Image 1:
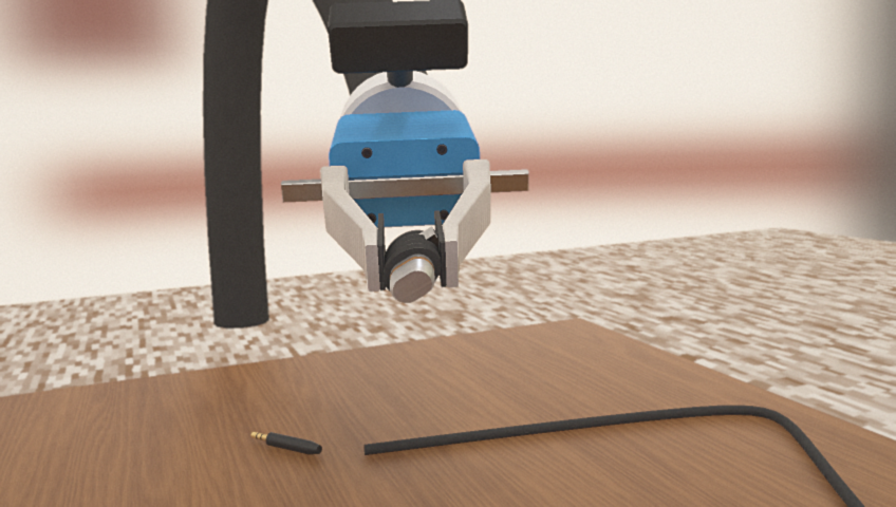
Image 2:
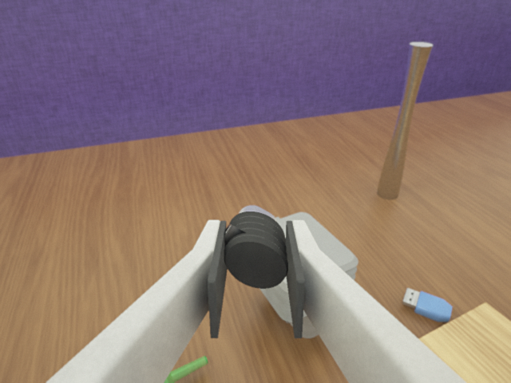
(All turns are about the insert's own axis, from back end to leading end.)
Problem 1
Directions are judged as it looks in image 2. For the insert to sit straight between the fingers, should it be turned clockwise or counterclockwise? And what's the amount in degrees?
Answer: counterclockwise, 30.8 deg
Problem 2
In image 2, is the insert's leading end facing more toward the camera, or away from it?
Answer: away
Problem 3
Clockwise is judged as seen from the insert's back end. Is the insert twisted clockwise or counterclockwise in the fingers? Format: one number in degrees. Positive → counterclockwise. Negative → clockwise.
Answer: -30.8
